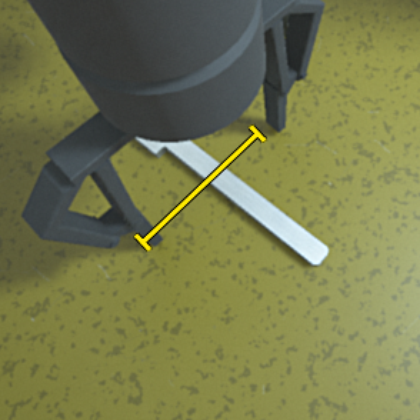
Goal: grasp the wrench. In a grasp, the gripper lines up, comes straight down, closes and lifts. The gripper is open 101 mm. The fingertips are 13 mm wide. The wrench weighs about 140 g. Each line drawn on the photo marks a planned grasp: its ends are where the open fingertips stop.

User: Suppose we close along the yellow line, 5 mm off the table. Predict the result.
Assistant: It's held firmly, and lifts cleanly.
